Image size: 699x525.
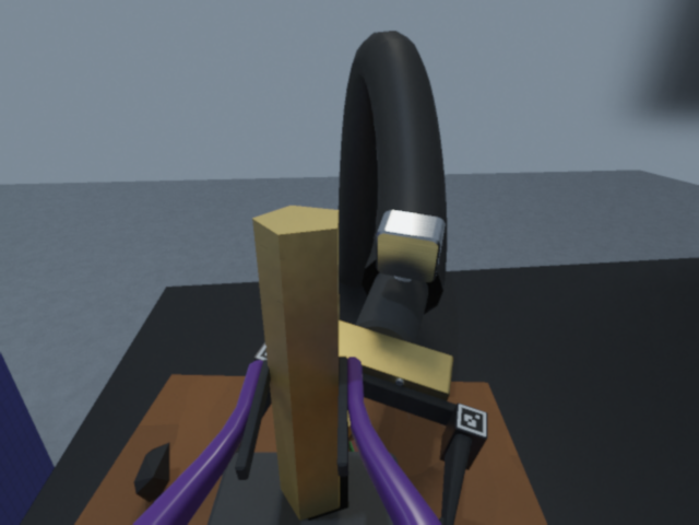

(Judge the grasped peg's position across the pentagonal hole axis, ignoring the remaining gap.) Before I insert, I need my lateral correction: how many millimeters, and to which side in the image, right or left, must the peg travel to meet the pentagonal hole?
3 mm, right
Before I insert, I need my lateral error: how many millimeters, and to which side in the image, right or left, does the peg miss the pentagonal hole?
3 mm, left
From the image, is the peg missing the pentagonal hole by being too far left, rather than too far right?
Yes
